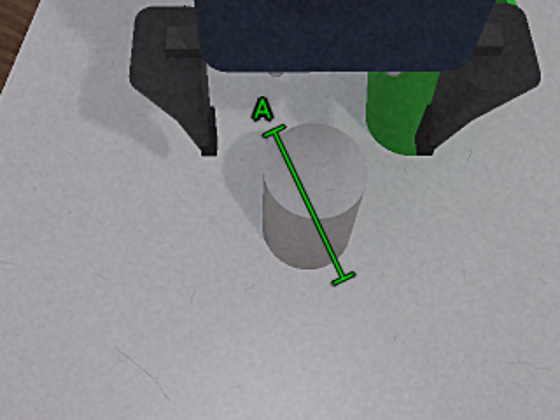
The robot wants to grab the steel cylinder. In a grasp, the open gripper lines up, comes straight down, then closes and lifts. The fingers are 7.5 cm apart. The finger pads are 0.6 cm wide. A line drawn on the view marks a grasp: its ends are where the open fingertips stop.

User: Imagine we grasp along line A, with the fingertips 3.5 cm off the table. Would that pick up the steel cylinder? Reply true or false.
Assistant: true
